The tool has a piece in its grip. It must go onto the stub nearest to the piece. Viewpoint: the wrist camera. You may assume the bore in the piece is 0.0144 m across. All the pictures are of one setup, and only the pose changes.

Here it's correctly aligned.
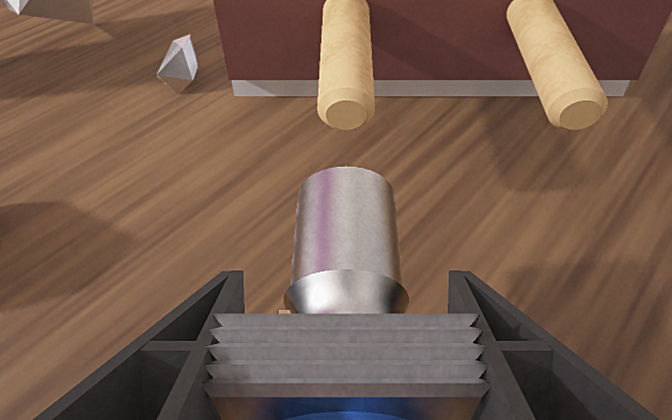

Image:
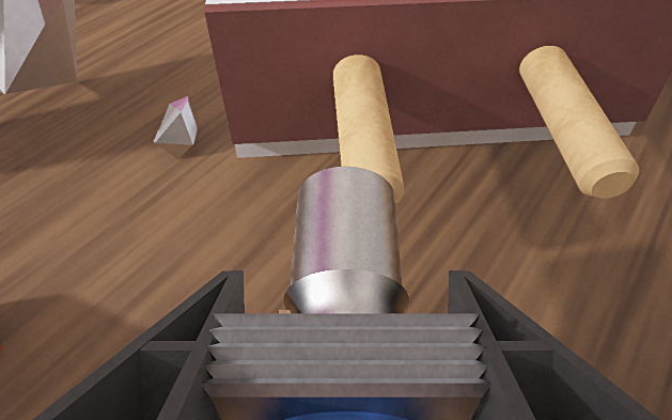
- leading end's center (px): (346, 196)
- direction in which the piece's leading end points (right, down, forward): [0.00, -0.67, 0.74]

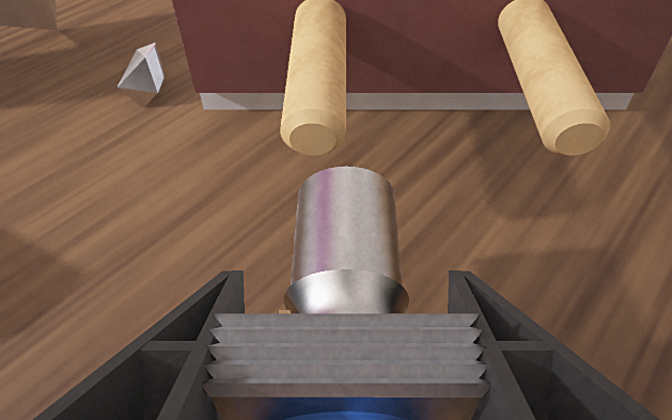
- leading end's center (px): (346, 196)
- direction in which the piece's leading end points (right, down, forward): [0.00, -0.67, 0.74]

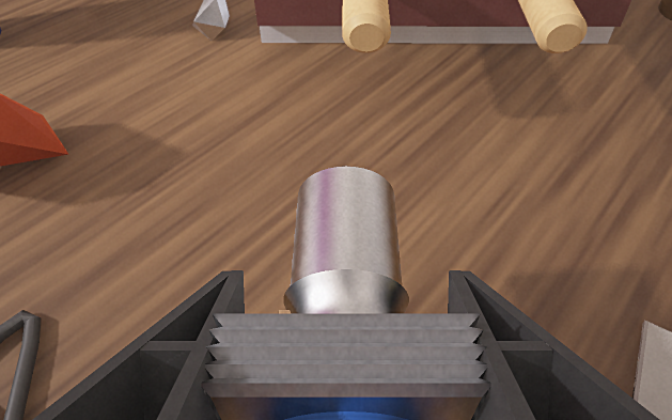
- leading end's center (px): (346, 196)
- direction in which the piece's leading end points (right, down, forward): [0.00, -0.67, 0.74]

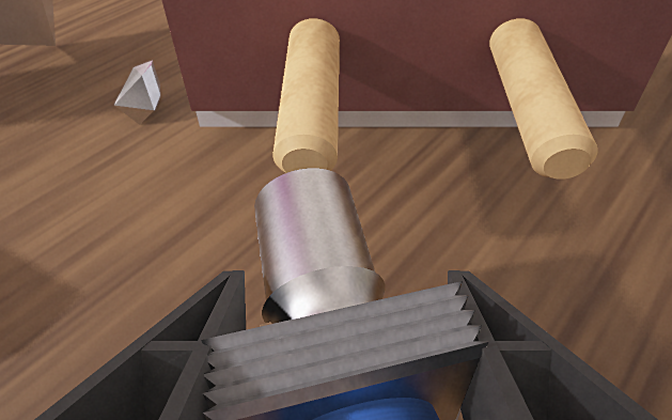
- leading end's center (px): (302, 200)
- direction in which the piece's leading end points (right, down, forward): [-0.23, -0.64, 0.73]

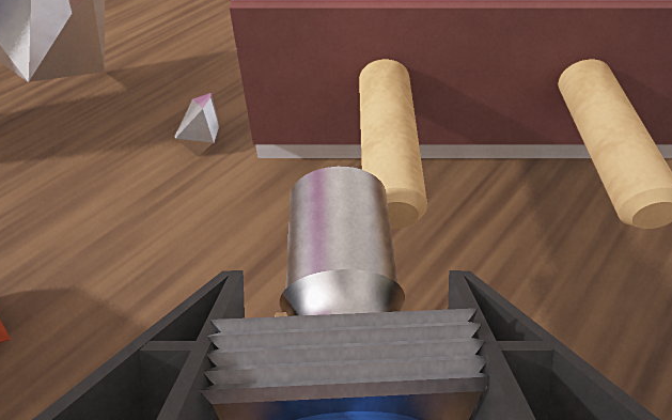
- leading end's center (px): (338, 196)
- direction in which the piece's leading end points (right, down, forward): [-0.04, -0.67, 0.74]

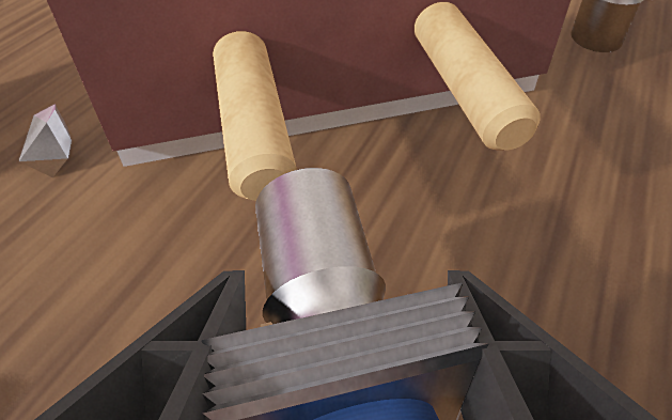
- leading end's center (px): (304, 199)
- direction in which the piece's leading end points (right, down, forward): [-0.22, -0.65, 0.73]
